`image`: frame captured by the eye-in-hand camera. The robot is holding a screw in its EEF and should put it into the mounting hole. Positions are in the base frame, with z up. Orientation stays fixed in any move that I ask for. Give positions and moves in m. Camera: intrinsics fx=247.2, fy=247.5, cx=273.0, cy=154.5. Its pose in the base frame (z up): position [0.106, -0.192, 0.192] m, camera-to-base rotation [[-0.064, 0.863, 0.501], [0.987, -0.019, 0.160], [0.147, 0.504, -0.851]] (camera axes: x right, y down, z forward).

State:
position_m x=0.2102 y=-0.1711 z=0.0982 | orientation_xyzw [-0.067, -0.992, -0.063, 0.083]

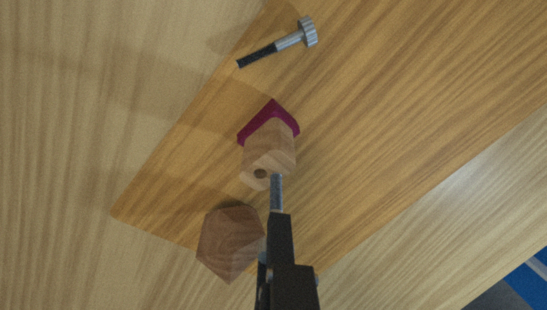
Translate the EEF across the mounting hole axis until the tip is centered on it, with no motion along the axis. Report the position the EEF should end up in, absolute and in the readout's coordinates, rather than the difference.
x=0.2090 y=-0.1817 z=0.0969
